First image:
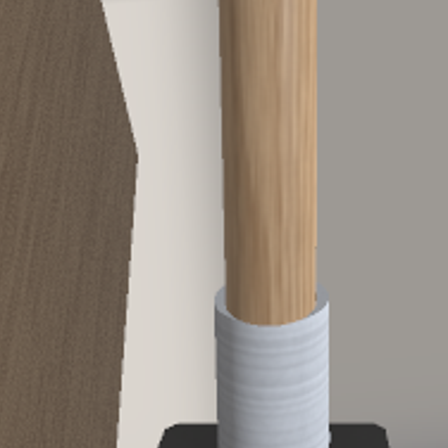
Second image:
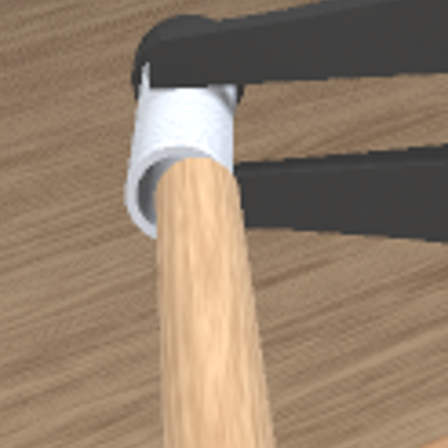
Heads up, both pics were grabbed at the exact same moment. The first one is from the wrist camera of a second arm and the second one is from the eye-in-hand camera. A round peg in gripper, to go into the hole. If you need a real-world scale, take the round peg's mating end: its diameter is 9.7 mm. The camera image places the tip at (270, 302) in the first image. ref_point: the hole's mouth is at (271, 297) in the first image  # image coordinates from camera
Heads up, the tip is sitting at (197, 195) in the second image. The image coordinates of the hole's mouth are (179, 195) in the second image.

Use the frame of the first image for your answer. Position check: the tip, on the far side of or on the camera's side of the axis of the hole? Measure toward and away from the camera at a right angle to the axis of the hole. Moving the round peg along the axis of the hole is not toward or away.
camera's side

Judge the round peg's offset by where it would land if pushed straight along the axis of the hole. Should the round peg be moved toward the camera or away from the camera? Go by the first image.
away from the camera

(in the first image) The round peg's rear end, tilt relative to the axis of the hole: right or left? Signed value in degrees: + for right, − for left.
0.3

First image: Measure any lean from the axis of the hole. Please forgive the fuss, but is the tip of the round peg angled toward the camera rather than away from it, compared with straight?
No

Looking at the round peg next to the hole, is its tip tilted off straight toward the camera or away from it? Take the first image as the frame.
Its tip is tilted off away from the camera.

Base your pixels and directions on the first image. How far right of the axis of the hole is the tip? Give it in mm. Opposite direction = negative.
-0.1

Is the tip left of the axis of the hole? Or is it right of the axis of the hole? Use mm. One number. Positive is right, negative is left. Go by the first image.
-0.1
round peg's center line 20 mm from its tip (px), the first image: (269, 129)
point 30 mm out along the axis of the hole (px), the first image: (267, 32)
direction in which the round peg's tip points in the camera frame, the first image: [-0.01, 0.96, 0.29]
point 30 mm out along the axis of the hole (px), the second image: (168, 323)
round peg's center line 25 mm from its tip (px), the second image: (206, 297)
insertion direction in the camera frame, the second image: [-0.04, -0.31, 0.95]
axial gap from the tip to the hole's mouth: 0.5 mm
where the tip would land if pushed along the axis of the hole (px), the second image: (197, 194)
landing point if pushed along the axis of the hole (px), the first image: (271, 306)

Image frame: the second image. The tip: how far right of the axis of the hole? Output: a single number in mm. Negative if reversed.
2.1

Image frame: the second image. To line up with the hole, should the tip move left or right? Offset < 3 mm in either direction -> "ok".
ok
